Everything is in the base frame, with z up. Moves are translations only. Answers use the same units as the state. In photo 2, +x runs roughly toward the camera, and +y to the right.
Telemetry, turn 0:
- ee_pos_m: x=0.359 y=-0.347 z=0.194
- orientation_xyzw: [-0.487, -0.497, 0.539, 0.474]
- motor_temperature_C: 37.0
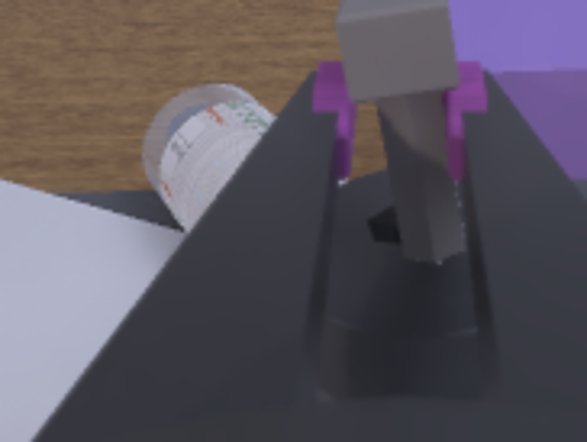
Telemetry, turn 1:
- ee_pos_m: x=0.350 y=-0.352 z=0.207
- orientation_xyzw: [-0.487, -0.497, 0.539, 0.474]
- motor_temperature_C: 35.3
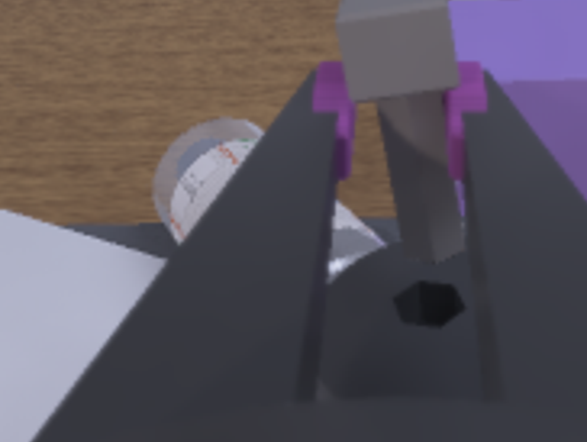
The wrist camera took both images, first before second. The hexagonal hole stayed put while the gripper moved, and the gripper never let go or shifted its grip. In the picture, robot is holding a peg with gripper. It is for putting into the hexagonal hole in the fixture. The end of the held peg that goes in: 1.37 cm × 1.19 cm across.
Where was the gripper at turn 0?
x=0.359 y=-0.347 z=0.194

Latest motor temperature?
35.3 C

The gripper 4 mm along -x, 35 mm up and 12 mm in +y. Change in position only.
x=-0.004 y=0.012 z=0.035

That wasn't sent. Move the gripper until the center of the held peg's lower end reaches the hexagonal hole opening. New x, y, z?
x=0.346 y=-0.354 z=0.190
